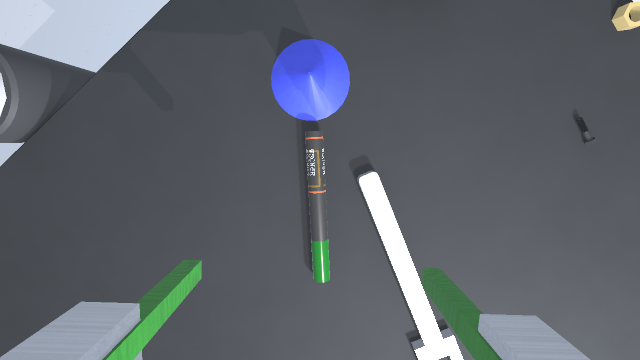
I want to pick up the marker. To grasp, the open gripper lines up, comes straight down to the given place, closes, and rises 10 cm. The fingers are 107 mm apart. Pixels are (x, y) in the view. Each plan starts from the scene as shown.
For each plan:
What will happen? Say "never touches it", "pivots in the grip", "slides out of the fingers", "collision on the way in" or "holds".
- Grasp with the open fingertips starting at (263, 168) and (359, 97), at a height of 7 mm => slides out of the fingers
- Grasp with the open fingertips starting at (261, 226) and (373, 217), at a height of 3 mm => collision on the way in
